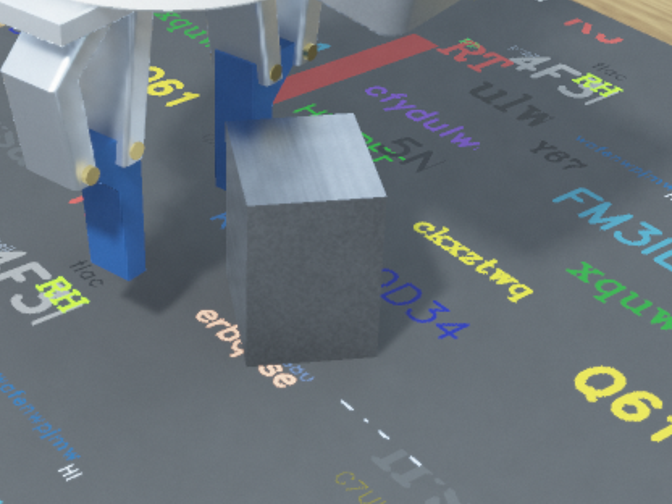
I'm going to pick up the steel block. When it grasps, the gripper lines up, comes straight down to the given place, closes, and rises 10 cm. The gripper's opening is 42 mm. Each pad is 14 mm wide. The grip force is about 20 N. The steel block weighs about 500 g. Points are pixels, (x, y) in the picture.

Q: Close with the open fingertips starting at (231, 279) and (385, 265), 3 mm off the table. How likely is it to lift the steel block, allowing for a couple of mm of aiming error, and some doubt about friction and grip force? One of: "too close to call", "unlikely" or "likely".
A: too close to call
